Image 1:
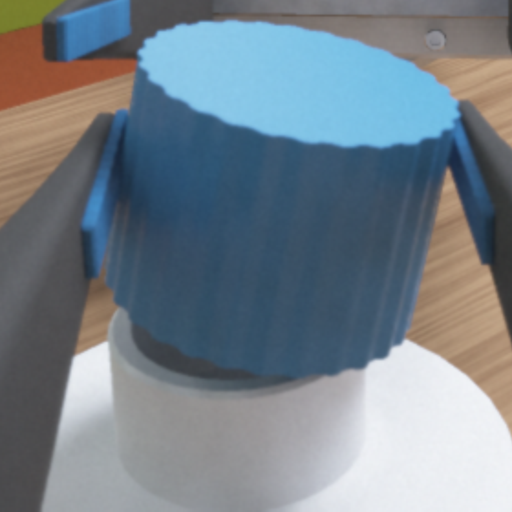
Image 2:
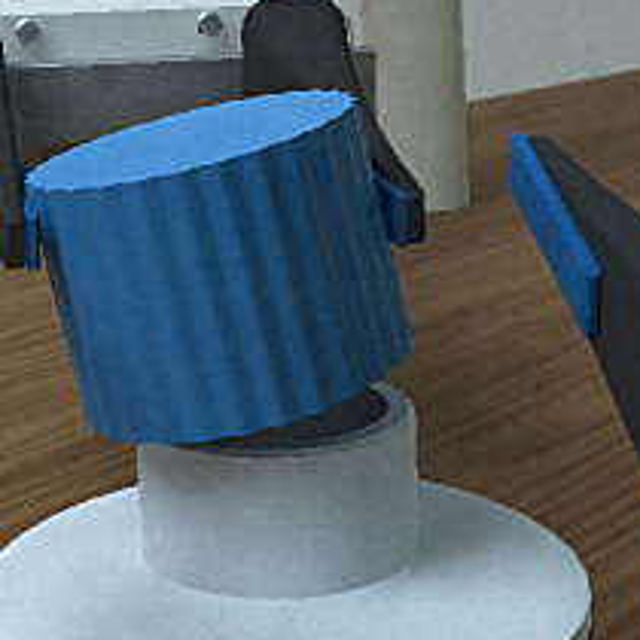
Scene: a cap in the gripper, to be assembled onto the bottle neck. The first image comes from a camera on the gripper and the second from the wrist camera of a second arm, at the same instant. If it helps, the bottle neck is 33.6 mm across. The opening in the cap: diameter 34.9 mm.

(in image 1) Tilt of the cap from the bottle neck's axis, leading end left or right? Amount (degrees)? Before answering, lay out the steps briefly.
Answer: Leading end at [258, 287]
20 mm back along its center line: [286, 147]
If it were straight, that would be at [252, 145]
The difference has a component of 33.4 px right
At about 7.97 px/mm, that's 33.4 / 7.97 = 4.2 mm
Its top leans asin(4.2 / 20) = 12° that way, so its leading end points left
Answer: left, 12°
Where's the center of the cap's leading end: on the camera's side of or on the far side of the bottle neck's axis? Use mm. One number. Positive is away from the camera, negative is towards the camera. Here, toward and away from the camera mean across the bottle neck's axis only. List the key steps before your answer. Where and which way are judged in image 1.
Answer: Image 1: leading end at [258, 287], bottle neck at [236, 319]
Image 2: leading end at [248, 372], bottle neck at [274, 405]
Let g be the gap along the axis, d the offset away from image 1's camera, and s the offset to the right in image 1
s ≈ 3.1 mm
In image 1 it looks 3.8 mm out along the axis: 0.86 g + 0.51 d - 0.01 s = 3.8
In image 2 it looks 3.9 mm out along the axis: 0.96 g - 0.29 d - 0.06 s = 3.9
Solving: g = 4.3 mm, d = 0.2 mm
Answer: 0.2
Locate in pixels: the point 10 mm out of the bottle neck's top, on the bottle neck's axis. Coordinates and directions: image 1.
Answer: [232, 250]
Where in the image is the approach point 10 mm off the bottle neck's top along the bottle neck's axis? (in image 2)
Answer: [272, 323]
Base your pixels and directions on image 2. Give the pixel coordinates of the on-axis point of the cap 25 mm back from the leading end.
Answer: [198, 173]
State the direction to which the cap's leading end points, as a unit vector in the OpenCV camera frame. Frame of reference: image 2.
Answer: [0.24, 0.97, 0.09]
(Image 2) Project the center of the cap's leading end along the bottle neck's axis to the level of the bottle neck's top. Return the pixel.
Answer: [250, 408]
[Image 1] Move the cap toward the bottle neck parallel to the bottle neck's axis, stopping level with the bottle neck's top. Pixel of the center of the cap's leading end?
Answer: [260, 317]
